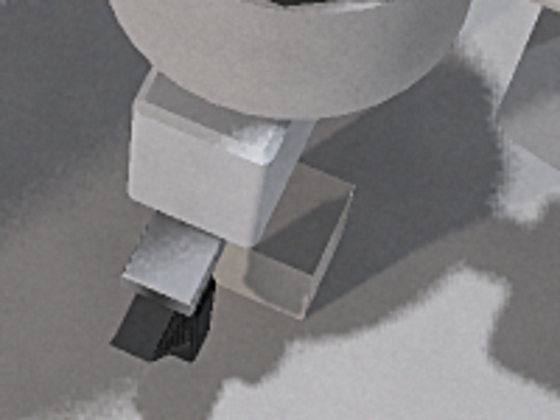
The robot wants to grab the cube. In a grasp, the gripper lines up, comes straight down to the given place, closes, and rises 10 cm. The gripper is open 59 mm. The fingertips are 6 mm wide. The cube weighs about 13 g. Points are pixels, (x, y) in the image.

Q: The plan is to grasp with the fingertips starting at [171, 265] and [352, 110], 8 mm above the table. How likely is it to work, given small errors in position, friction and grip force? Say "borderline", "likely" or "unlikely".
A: borderline
